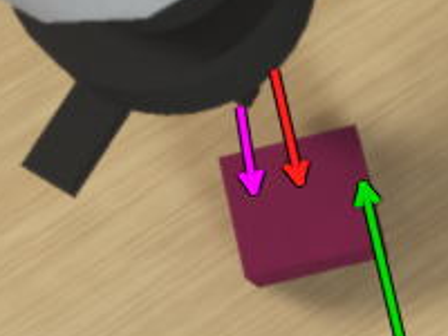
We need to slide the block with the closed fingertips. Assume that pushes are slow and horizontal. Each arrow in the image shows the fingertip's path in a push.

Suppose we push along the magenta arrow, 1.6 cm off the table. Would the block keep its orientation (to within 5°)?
No
